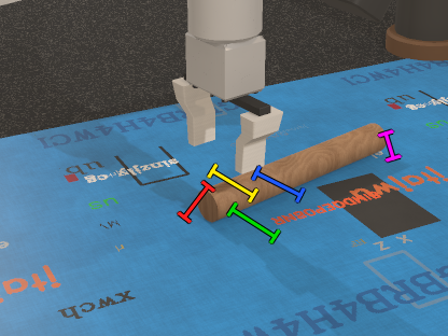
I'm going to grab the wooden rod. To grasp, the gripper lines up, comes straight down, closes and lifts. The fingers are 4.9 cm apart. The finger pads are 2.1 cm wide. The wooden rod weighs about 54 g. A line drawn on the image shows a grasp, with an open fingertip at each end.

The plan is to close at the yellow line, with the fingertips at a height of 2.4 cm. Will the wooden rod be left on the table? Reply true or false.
true
